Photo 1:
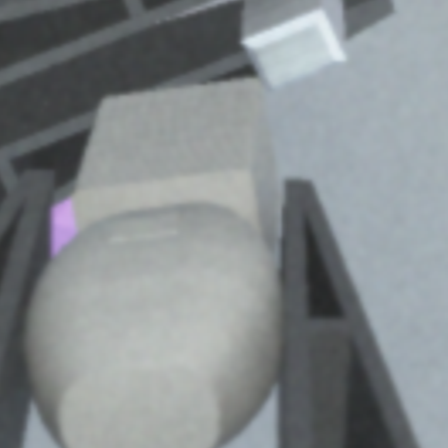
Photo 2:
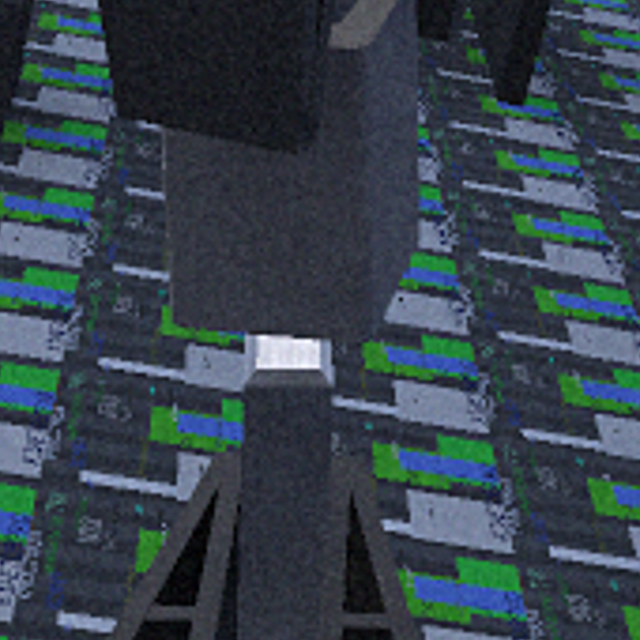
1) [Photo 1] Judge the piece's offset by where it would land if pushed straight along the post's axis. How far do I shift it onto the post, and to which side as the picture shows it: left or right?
10 mm to the right

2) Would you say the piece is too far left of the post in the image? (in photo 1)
Yes

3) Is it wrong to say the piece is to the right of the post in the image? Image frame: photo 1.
Yes

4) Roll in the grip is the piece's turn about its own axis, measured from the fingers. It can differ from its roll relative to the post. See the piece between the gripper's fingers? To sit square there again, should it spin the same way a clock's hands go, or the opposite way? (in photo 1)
It should spin the same way as a clock's hands, by 12°.

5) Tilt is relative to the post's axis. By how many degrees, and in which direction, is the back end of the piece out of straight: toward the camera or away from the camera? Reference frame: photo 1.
3°, toward the camera

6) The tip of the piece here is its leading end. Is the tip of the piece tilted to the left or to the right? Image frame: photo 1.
The tip is tilted to the right.

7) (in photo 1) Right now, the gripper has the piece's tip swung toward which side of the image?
Right

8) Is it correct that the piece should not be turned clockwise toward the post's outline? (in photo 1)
Yes

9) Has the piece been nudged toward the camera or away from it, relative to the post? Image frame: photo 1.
Away from it
